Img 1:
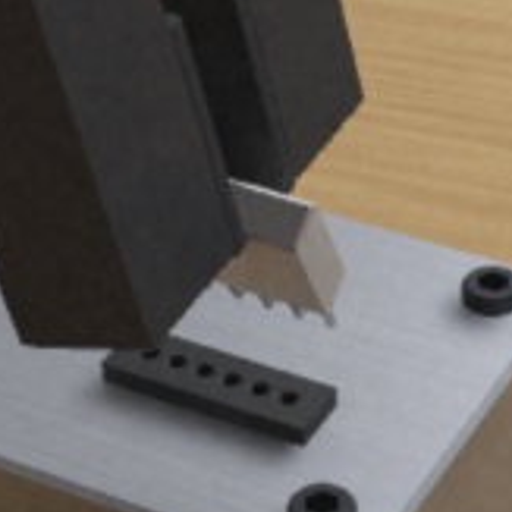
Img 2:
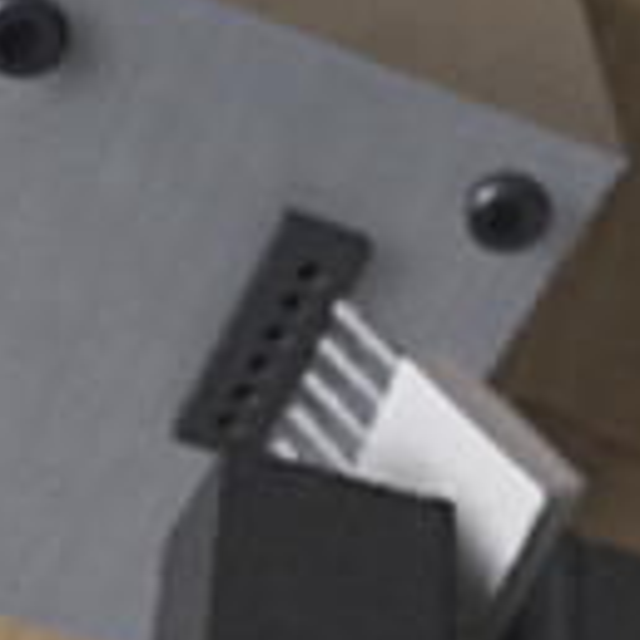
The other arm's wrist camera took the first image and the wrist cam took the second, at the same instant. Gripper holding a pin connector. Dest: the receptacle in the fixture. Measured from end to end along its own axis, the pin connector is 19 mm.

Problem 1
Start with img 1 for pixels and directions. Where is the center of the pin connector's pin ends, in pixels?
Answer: (253, 297)

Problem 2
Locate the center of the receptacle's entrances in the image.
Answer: (217, 374)

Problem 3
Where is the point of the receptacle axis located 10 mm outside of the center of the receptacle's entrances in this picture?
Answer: (211, 268)

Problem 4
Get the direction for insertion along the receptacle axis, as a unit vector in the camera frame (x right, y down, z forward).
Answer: [0.02, 0.66, 0.75]

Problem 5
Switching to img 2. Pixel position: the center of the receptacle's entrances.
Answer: (269, 350)

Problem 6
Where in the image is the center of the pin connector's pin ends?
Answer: (304, 394)

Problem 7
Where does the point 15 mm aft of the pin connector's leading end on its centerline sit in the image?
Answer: (462, 558)

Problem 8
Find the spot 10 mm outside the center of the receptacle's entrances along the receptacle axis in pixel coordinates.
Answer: (276, 452)

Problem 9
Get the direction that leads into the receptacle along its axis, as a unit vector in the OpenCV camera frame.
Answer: [-0.09, -0.67, 0.73]

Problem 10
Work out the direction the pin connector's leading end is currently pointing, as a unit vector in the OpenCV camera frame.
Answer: [-0.61, -0.64, 0.47]

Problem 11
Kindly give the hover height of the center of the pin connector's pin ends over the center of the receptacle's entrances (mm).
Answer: 8.7 mm

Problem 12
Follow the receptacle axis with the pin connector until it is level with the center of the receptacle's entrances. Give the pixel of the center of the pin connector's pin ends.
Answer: (297, 306)

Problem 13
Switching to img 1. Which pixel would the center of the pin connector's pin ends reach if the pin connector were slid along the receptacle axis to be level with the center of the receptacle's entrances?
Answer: (257, 389)

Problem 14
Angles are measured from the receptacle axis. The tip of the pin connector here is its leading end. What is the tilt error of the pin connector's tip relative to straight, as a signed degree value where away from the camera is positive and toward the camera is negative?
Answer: +32°

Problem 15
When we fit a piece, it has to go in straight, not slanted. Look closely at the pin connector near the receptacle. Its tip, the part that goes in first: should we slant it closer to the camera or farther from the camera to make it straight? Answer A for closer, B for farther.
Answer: A

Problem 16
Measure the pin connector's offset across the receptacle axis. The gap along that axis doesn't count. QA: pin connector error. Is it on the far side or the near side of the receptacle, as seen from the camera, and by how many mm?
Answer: Near side, 2.1 mm

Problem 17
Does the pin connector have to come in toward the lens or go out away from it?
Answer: out

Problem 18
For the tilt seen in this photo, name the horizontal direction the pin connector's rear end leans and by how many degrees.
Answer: Left, 12°

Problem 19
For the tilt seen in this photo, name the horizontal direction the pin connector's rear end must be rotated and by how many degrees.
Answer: Right, 12°

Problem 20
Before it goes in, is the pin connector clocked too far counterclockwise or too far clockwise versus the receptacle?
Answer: counterclockwise

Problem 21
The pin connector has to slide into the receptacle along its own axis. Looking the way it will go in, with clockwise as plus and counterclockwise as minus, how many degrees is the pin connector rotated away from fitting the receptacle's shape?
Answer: -3°
